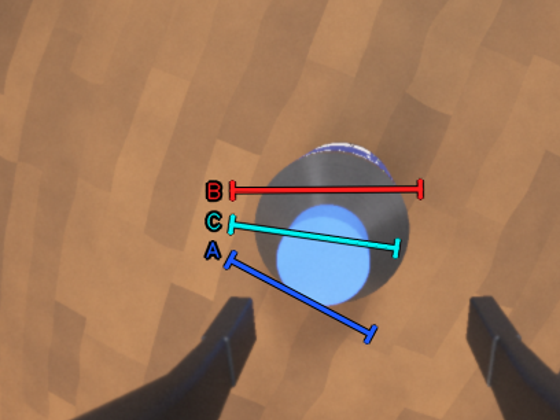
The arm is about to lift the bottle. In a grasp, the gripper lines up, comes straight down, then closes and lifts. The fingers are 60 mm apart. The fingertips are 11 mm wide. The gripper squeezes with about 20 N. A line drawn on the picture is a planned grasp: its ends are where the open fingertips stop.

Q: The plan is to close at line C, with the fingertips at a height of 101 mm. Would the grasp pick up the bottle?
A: Yes.
